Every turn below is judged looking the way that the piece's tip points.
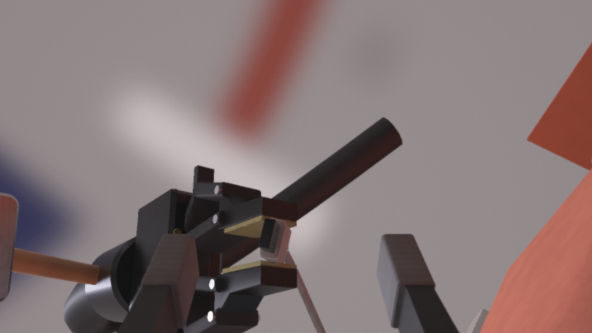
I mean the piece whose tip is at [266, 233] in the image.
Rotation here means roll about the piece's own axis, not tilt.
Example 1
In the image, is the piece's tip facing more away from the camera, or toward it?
Toward
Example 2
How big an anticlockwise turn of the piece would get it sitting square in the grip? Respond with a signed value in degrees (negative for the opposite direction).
-12
